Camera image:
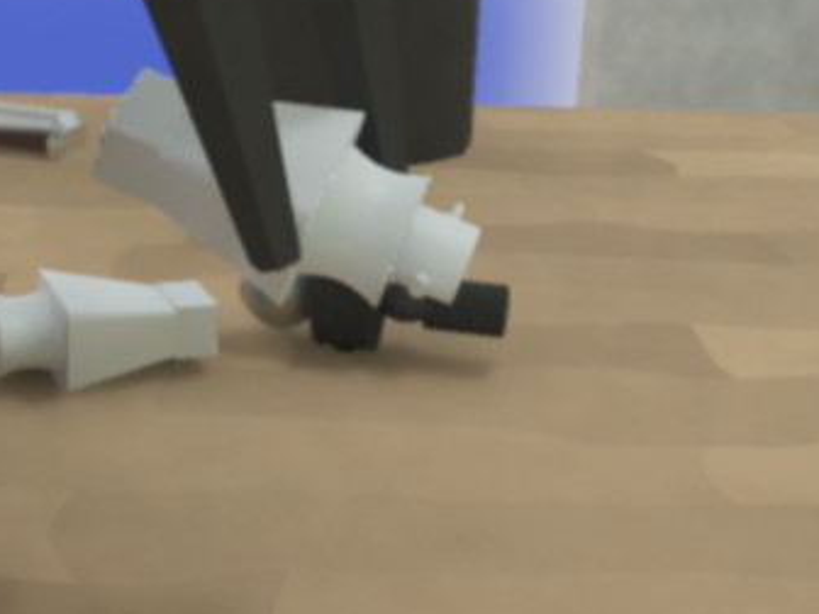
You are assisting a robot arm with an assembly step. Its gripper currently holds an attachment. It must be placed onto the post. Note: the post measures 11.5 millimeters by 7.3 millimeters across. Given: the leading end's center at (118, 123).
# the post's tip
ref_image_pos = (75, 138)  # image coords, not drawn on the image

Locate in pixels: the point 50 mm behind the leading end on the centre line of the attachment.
(427, 250)
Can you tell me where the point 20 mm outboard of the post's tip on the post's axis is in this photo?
(195, 154)
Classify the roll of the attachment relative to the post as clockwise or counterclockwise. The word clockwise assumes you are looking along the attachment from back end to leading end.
counterclockwise
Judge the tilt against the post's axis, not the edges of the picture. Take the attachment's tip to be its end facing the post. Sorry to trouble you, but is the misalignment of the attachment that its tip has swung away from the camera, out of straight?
No
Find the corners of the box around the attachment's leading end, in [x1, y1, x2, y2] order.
[90, 65, 145, 183]
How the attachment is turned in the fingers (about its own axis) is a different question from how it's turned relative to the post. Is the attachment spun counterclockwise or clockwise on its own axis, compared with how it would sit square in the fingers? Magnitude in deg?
counterclockwise, 16°
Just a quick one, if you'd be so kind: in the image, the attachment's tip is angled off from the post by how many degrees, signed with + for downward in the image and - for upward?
-15°
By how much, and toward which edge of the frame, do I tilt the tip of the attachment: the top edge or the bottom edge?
15° toward the bottom edge
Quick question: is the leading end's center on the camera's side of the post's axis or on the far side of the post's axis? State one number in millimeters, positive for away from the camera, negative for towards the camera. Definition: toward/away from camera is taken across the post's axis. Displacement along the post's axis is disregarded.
-1
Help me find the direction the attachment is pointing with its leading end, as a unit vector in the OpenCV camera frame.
[-0.91, -0.38, 0.14]
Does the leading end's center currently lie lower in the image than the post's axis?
no
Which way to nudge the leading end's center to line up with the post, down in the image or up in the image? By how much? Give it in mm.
down, 3 mm
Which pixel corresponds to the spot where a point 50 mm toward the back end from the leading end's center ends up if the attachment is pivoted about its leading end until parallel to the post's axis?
(439, 162)
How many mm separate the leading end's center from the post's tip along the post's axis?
7 mm
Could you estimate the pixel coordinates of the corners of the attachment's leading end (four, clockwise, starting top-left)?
(145, 65), (131, 123), (90, 183), (103, 123)
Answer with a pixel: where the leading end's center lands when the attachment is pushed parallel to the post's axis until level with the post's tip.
(76, 118)
